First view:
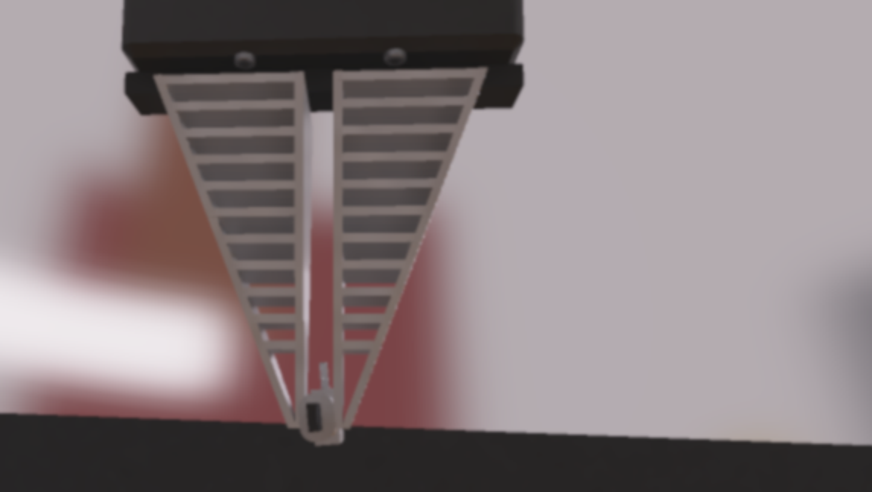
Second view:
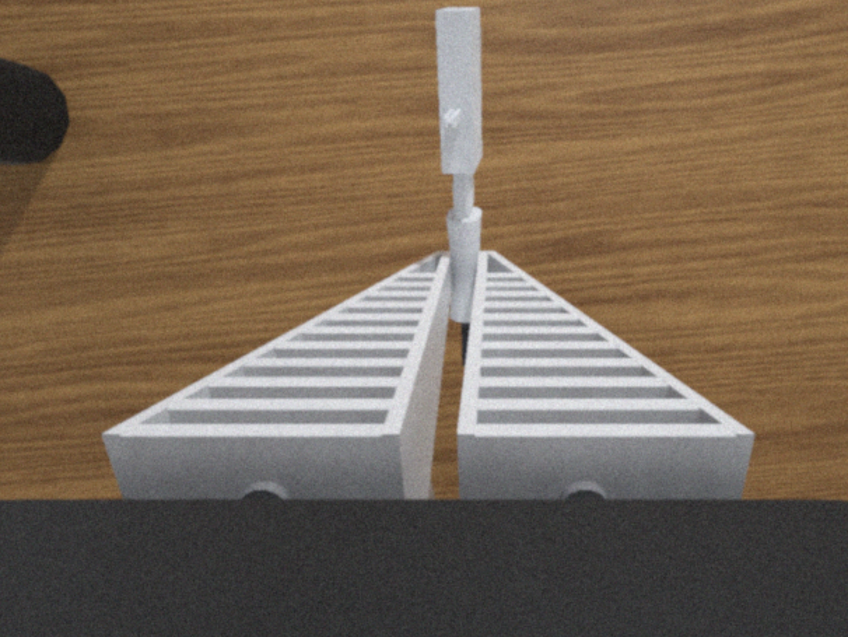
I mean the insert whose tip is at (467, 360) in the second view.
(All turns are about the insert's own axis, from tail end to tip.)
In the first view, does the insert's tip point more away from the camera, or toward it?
Toward

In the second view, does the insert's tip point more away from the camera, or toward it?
Away
